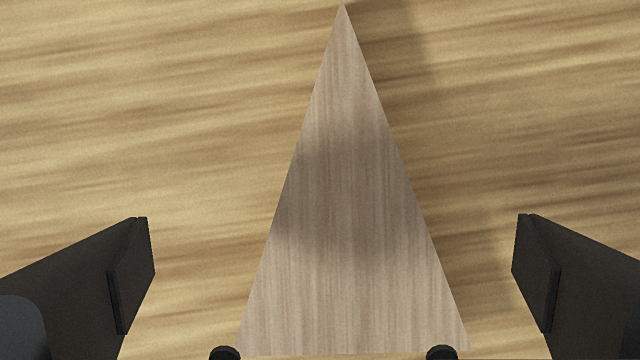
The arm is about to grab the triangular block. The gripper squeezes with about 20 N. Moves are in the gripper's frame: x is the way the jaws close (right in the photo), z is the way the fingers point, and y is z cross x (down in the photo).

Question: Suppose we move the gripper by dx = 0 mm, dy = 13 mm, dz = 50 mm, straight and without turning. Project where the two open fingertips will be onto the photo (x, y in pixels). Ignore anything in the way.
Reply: (196, 204) and (468, 202)

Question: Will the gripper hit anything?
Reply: Yes.
